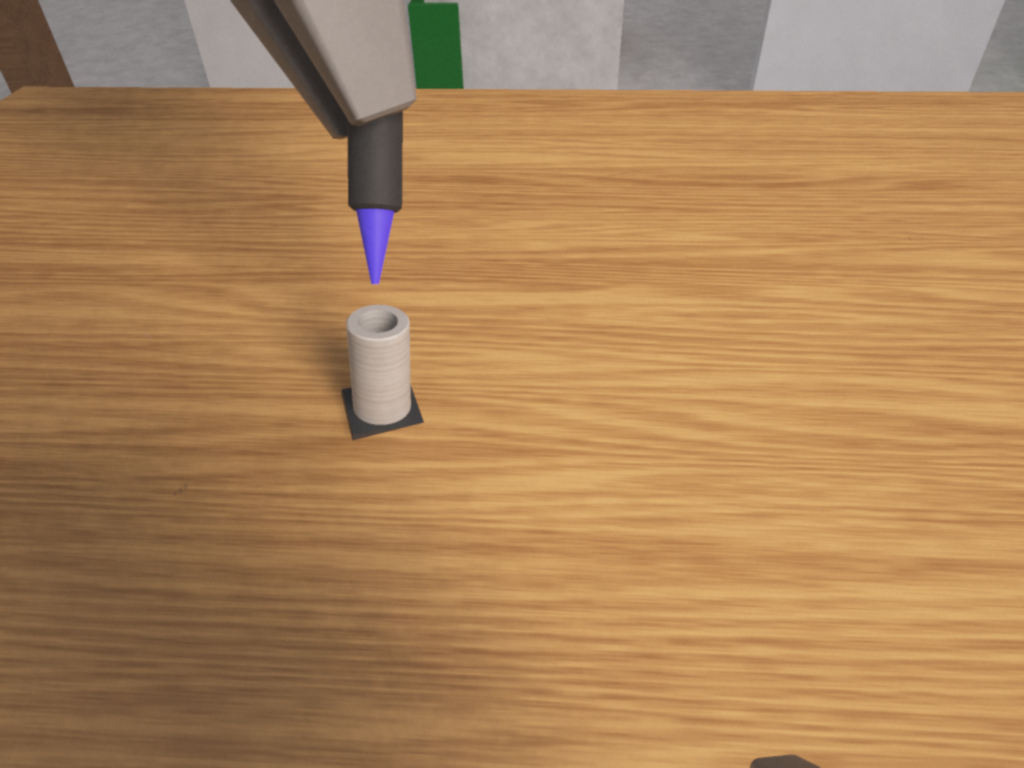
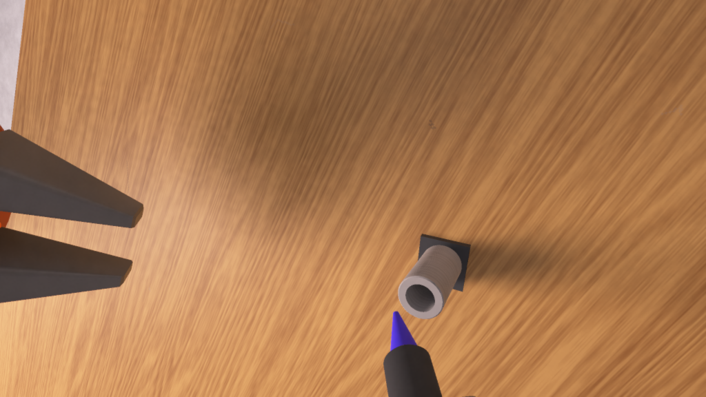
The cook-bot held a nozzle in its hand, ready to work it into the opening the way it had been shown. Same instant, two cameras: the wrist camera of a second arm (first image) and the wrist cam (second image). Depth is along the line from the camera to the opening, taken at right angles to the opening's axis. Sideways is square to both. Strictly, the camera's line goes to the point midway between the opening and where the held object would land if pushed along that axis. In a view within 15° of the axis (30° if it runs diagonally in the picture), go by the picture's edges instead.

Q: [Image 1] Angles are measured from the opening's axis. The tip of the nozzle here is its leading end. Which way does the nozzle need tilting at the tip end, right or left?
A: Right

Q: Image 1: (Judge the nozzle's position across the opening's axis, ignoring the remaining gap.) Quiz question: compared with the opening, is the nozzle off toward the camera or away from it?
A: Toward it

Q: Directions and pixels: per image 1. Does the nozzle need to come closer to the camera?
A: No.

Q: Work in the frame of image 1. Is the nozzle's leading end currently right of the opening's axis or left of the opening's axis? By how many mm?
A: 0.3 mm left

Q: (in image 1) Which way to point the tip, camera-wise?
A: Away from the camera.

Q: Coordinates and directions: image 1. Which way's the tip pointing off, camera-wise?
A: Toward the camera.
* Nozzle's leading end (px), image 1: (375, 284)
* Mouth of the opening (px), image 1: (378, 321)
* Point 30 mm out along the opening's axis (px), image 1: (372, 214)
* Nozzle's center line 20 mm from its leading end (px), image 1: (375, 199)
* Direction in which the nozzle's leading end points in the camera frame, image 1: [-0.03, 0.99, 0.14]
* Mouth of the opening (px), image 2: (419, 298)
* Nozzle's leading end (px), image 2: (395, 313)
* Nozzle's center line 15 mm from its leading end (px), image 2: (404, 352)
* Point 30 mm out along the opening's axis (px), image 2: (386, 351)
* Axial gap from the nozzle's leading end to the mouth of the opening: 13.5 mm
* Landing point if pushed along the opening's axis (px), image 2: (409, 292)
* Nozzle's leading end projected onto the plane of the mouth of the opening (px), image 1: (377, 329)

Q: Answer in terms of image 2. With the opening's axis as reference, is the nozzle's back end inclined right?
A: Yes

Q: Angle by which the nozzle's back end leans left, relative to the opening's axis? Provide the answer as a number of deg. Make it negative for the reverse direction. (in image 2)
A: -31

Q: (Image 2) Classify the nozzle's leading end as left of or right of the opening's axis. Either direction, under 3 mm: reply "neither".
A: Left

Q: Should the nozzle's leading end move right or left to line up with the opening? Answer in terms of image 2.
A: Right
